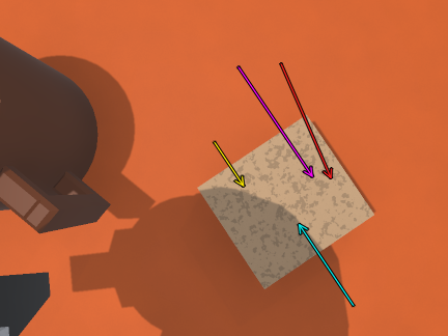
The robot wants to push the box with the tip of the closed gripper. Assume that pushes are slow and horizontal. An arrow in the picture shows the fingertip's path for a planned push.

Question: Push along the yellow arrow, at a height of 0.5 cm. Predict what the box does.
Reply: It slides, and turns counterclockwise by about 15° (seen from above).

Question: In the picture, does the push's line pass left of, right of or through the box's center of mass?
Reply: Left of it

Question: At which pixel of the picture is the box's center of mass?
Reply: [284, 200]

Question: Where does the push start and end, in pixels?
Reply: From [214, 142] to [243, 185]
